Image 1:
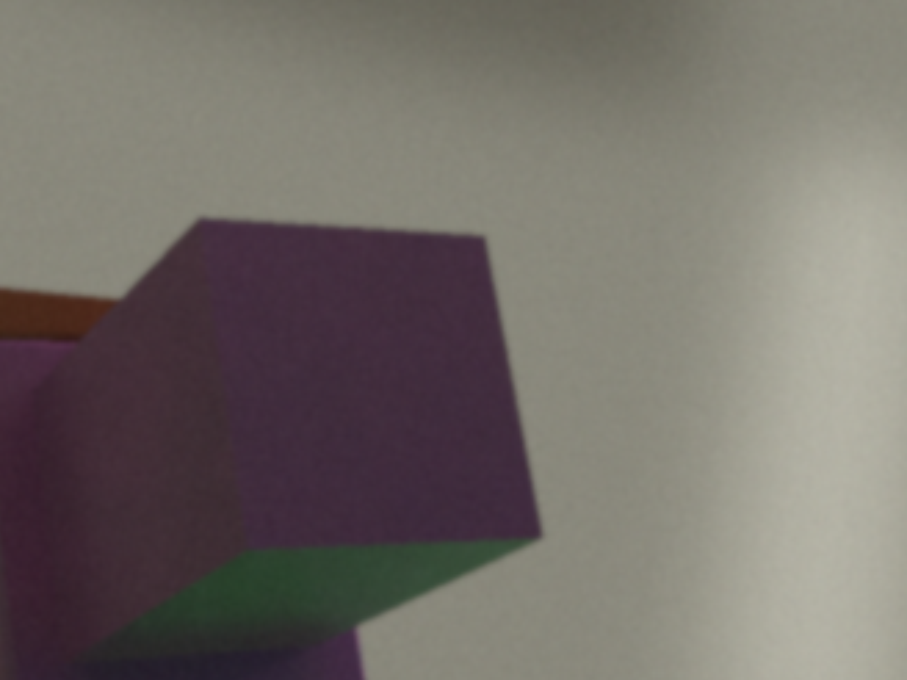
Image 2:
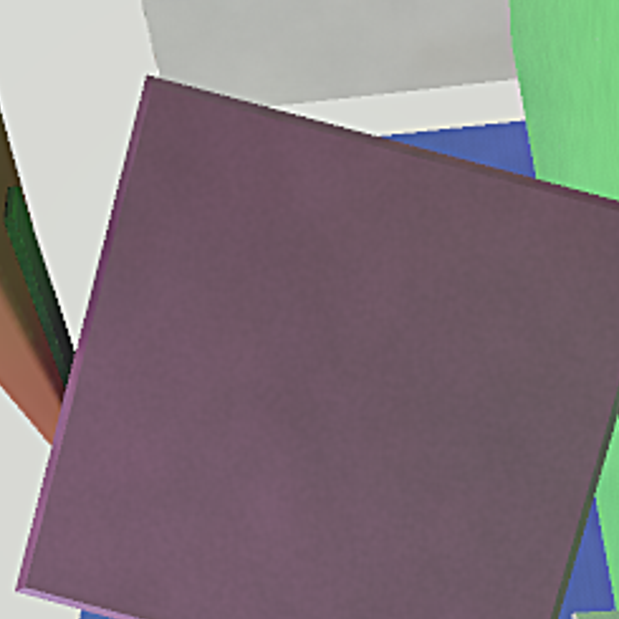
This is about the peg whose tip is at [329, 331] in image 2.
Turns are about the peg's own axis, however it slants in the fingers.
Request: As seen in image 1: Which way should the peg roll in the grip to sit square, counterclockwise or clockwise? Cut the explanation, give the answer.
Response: Clockwise
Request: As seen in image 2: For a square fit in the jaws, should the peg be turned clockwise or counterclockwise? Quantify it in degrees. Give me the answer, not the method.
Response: Counterclockwise, 18°
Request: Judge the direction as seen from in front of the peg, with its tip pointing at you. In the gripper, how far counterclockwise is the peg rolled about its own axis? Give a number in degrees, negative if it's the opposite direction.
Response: +18
